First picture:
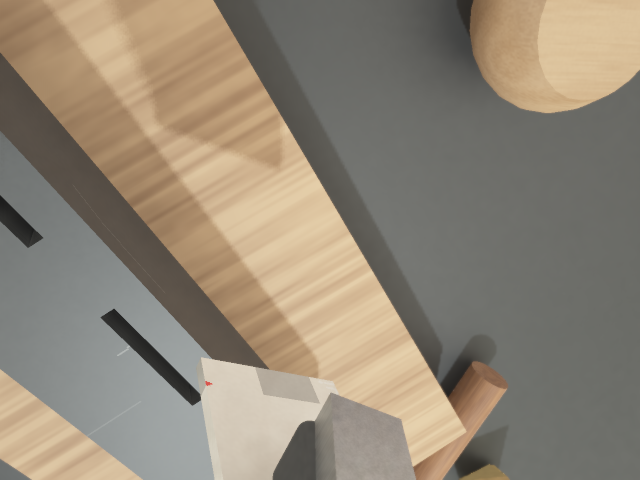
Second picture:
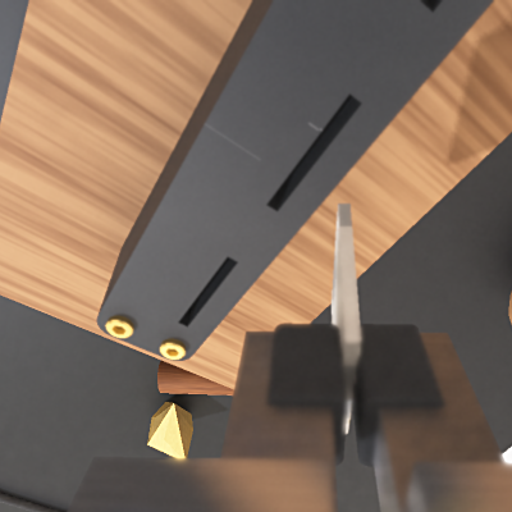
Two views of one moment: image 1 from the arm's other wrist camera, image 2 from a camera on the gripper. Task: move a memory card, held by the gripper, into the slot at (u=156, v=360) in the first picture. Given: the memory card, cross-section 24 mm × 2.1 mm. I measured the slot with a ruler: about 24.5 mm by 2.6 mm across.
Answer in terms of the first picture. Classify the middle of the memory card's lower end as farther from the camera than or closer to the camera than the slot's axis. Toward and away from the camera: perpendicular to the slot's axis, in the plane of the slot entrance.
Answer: Farther
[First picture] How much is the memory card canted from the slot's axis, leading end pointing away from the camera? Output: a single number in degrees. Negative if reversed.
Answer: 0
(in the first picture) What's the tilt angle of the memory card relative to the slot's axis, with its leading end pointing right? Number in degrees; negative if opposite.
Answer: 0
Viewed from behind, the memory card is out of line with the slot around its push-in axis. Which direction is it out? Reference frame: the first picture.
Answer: Counterclockwise
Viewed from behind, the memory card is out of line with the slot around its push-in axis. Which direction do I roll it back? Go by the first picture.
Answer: Clockwise
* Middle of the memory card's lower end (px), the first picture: [267, 374]
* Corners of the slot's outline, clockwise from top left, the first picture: [100, 317], [114, 308], [204, 398], [192, 406]
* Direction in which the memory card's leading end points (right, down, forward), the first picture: [-0.30, -0.44, 0.85]
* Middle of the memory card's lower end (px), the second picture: [339, 258]
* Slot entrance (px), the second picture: [310, 158]
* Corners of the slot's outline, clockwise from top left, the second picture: [349, 93], [362, 103], [277, 211], [266, 204]
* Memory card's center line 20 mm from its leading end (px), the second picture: [343, 335]
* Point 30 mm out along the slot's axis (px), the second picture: [309, 273]
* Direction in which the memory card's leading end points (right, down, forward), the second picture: [0.02, -0.80, 0.60]
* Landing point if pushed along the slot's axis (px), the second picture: [338, 236]
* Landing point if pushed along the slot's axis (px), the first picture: [259, 349]
